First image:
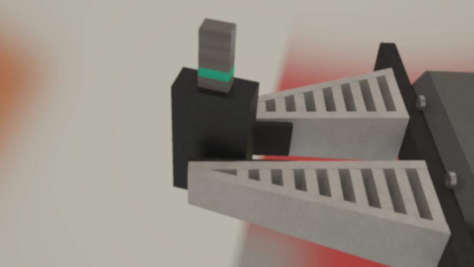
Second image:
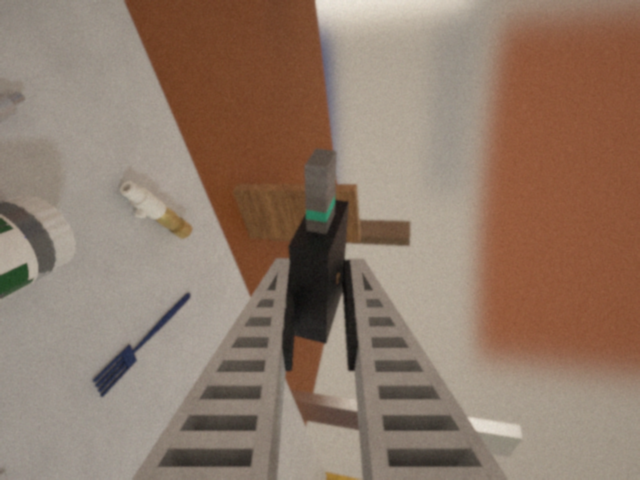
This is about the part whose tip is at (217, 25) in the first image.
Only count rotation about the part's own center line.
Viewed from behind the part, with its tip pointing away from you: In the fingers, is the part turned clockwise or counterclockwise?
counterclockwise
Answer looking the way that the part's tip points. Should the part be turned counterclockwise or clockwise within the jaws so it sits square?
clockwise
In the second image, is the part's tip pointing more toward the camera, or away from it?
toward
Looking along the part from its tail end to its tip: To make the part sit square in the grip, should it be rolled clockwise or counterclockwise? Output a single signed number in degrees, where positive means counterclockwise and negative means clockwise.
-16
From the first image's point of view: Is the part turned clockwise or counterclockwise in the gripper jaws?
clockwise
